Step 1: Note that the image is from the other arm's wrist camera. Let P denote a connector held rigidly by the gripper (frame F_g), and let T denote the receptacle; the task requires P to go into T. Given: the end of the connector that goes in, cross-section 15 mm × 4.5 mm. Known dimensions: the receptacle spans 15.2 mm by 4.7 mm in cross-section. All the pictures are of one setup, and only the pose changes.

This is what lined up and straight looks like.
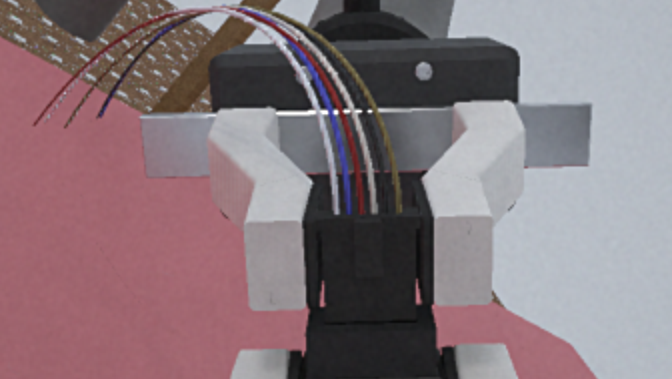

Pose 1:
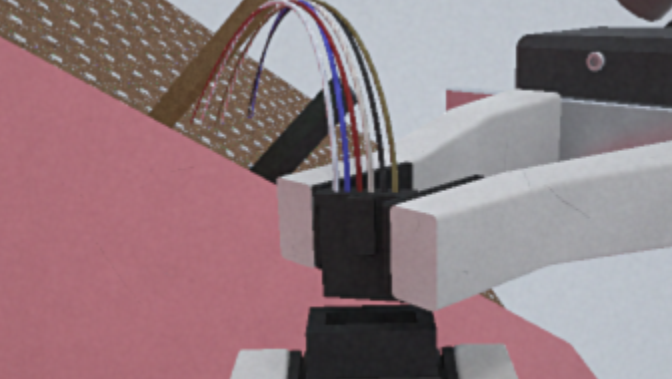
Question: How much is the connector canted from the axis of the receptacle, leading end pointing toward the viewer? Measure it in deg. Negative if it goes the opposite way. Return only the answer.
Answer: 2

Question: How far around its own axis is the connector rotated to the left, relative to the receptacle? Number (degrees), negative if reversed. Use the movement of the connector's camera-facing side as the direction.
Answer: 15

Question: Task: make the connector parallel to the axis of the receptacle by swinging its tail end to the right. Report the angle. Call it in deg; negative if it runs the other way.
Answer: 0

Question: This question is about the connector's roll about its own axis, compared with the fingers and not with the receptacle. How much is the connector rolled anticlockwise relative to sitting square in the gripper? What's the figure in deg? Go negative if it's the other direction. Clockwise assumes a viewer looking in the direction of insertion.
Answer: 30

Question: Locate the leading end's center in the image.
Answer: (369,295)

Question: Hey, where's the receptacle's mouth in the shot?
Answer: (370,317)

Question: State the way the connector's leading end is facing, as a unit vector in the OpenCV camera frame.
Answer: [0.04, 0.97, 0.25]

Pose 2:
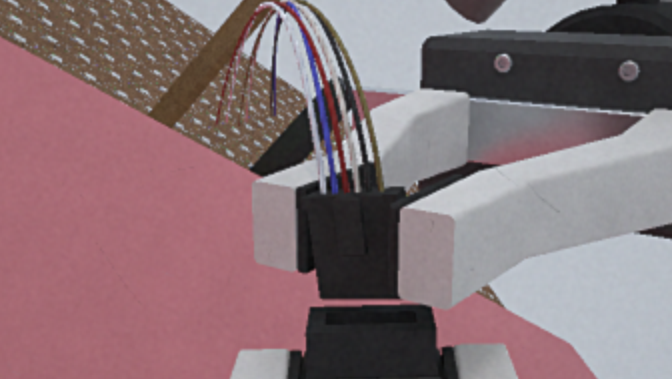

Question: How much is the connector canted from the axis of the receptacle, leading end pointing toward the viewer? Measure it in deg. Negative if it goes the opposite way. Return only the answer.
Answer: 1

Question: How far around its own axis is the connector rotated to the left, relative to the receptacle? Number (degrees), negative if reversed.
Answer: 18

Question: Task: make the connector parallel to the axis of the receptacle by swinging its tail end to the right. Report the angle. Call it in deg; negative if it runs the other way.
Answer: 5

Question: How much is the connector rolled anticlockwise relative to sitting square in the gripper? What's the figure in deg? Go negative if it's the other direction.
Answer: 14

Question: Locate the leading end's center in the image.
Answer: (365,295)

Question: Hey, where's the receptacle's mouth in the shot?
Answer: (370,317)

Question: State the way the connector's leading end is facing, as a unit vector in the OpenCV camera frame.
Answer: [0.12, 0.96, 0.26]

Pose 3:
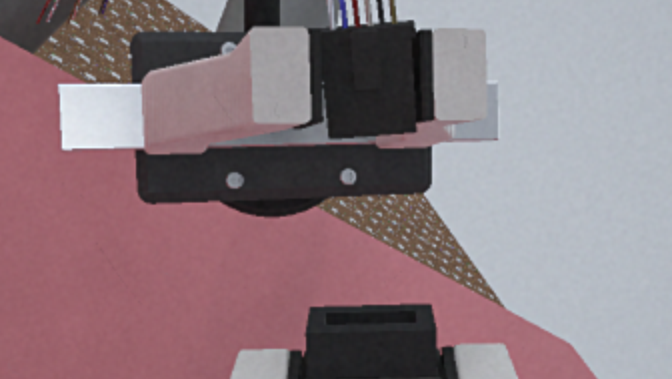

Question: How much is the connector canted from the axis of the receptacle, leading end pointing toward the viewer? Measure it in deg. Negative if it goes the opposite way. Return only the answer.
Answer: -6

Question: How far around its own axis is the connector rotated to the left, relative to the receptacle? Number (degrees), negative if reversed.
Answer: 0

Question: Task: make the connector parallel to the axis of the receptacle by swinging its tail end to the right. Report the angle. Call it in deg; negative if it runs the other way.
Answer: 3

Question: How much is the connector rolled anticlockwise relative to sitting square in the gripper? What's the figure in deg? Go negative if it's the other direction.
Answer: -13

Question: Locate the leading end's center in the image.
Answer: (372,133)

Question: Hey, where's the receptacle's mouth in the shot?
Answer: (370,317)

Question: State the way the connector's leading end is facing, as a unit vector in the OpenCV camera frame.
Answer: [0.09, 0.92, 0.37]

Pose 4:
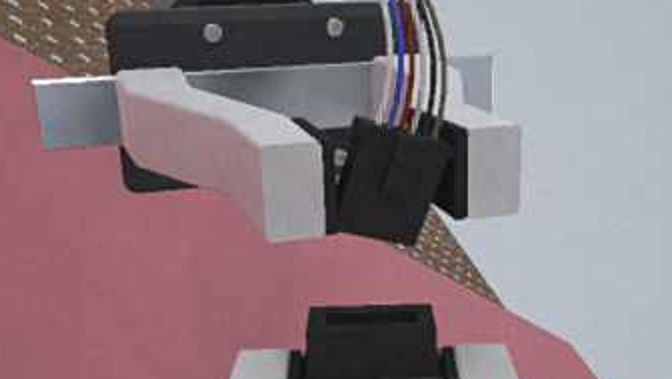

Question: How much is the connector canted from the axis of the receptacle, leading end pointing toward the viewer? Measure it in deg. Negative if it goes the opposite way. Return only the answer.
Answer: -2

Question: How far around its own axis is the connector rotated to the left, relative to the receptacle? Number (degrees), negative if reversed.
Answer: -18

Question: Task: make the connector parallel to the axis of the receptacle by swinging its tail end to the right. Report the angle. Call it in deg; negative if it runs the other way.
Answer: -20

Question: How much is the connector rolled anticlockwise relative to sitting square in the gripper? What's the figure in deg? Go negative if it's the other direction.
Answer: 1

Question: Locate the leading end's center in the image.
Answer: (369,234)

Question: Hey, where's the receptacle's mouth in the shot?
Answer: (370,317)

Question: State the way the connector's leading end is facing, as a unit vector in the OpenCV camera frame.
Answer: [-0.32, 0.90, 0.30]

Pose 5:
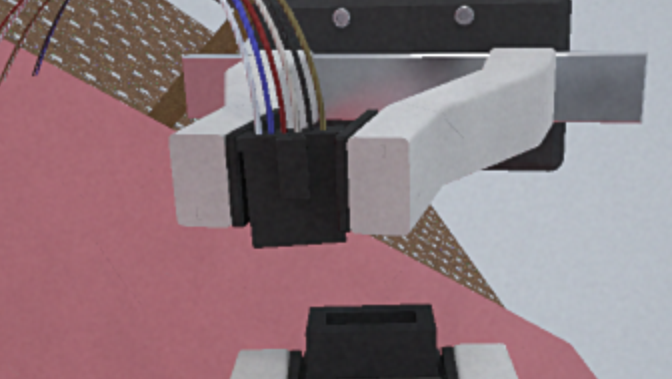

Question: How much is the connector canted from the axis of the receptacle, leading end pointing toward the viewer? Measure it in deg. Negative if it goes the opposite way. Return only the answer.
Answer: -2

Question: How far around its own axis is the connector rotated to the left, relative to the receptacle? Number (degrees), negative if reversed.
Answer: -3

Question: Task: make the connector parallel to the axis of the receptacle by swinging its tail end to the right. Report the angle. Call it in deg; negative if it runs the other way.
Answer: 1

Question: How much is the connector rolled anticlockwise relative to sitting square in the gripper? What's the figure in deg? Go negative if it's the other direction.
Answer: 16

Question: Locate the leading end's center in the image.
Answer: (300,241)

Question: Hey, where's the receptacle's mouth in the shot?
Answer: (370,317)

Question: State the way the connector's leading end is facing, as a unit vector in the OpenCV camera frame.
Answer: [0.05, 0.95, 0.32]

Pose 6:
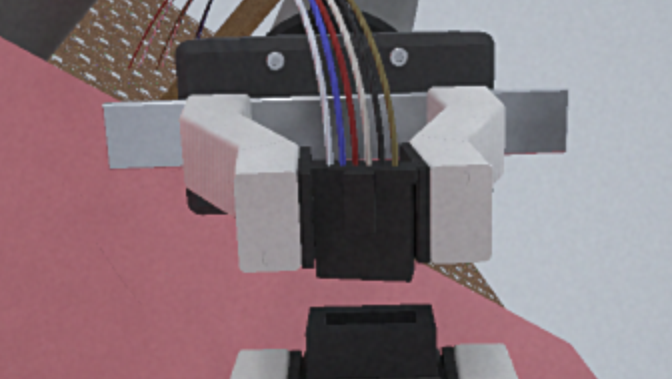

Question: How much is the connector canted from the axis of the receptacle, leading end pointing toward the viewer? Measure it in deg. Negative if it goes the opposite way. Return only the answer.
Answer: -3

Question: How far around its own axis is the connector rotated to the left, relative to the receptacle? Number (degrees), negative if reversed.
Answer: 10

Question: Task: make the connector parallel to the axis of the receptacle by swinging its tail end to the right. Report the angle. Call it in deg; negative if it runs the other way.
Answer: 0

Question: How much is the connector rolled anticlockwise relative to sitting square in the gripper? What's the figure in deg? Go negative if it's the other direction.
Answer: -14

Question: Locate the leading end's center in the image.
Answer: (366,275)

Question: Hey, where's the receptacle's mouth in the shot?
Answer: (370,317)

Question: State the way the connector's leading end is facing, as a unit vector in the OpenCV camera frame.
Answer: [0.03, 0.94, 0.33]

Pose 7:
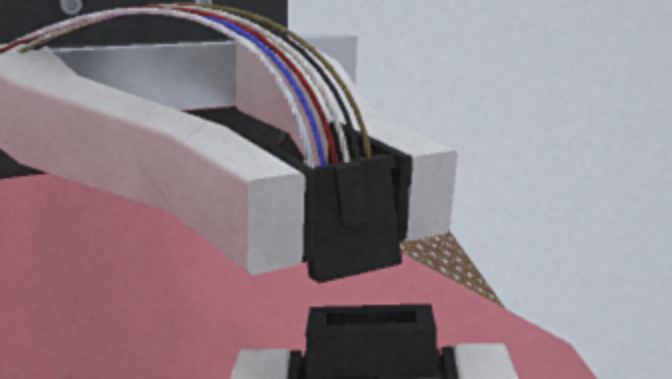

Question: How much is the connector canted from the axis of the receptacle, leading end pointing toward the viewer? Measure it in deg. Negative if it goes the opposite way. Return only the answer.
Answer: 6

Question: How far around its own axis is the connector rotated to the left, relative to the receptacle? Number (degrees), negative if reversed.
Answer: -23

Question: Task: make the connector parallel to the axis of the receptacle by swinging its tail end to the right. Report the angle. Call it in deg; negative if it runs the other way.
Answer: 6

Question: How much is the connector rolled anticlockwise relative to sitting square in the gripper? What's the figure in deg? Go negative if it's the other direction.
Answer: -11

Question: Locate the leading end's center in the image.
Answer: (356,271)

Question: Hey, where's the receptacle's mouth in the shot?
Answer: (370,317)

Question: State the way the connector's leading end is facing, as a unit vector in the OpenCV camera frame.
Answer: [0.13, 0.98, 0.17]
